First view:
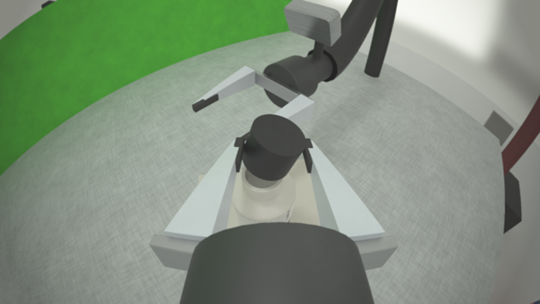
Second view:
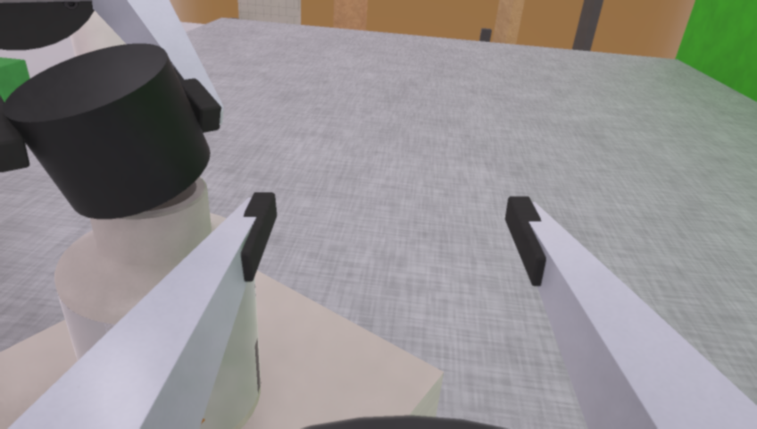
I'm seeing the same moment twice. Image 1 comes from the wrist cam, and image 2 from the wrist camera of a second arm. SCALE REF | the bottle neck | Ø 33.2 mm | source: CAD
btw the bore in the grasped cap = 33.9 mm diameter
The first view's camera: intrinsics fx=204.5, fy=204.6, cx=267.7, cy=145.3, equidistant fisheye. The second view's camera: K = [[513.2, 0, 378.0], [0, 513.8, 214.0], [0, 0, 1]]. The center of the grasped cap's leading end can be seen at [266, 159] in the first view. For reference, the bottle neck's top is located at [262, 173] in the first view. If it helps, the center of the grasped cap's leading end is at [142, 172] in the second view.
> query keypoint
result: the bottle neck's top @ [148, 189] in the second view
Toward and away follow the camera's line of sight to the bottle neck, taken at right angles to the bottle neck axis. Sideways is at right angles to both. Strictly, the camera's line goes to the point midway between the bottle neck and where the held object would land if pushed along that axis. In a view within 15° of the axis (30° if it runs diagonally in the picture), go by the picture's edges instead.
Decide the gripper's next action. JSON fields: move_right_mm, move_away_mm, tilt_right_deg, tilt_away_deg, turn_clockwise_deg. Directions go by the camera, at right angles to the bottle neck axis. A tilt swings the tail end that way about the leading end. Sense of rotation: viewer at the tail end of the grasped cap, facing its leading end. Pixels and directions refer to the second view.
{"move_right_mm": 0.8, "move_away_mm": 7.3, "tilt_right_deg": 17, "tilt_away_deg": 6, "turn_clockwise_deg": 0}
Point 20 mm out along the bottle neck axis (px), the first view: [262, 156]
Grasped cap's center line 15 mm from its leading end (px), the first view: [273, 146]
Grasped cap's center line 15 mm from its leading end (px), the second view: [115, 126]
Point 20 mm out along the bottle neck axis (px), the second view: [137, 125]
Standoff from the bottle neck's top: 0.009 m
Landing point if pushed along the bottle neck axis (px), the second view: [147, 200]
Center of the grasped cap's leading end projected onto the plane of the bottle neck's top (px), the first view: [266, 166]
